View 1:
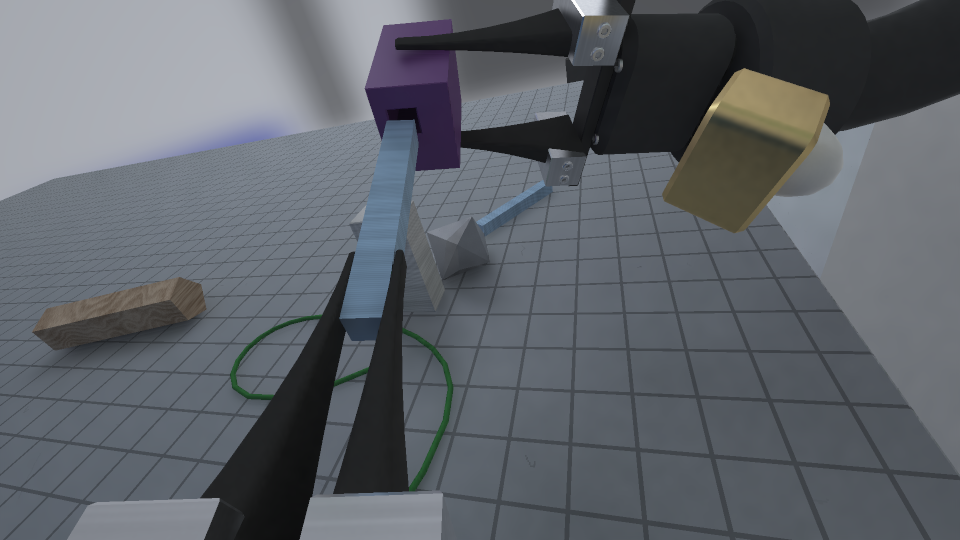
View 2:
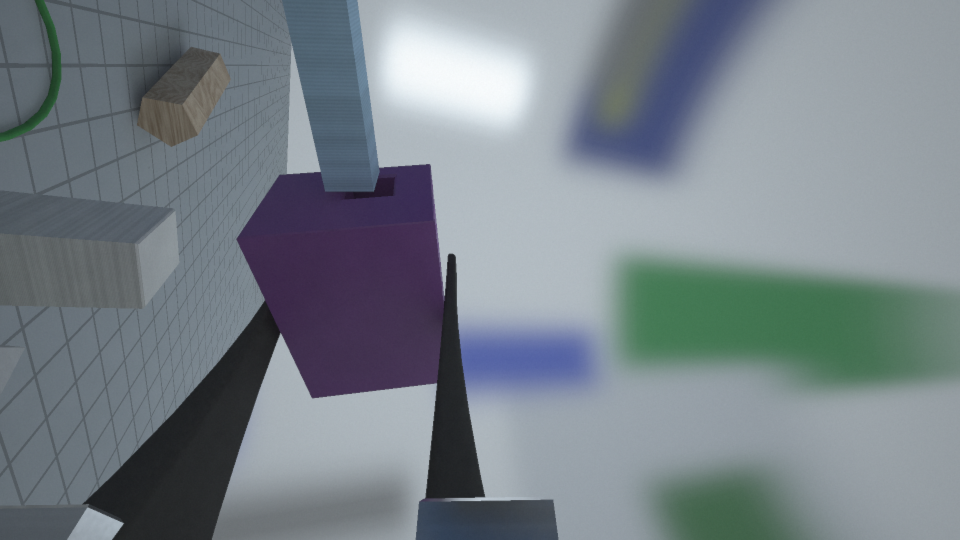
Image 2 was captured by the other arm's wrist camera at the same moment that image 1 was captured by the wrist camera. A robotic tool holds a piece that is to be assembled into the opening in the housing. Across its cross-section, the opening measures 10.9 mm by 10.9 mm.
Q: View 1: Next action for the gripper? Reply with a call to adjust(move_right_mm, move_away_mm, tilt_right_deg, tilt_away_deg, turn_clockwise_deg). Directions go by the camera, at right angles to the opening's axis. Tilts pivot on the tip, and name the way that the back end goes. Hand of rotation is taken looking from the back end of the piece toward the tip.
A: adjust(-0.2, -3.9, 0, 3, -3)
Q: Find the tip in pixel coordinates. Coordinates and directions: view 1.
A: (403,132)
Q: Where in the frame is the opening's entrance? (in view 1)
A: (404,122)
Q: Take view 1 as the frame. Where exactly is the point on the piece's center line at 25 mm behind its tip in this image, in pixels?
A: (396,171)
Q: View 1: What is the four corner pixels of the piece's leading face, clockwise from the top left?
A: (386,120), (414,119), (418,144), (392,145)
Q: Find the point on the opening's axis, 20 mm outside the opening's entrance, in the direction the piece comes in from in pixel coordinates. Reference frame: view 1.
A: (398,155)
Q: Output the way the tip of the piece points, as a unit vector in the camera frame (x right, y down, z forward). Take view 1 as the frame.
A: [-0.03, -0.77, 0.64]
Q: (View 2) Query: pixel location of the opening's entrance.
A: (370,186)
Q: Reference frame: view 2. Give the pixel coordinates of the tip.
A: (353,181)
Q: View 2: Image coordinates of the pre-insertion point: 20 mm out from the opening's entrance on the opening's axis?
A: (351,95)
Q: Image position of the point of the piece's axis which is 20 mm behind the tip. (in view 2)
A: (337,90)
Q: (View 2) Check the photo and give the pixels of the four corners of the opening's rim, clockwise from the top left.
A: (349,178), (394,174), (392,194), (343,198)
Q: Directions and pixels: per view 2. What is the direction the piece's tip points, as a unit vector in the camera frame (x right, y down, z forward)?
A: [-0.04, 0.79, 0.61]
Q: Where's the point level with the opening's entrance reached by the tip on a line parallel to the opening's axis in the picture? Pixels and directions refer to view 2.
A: (354,184)
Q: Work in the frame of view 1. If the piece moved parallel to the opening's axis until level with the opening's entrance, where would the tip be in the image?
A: (403,131)
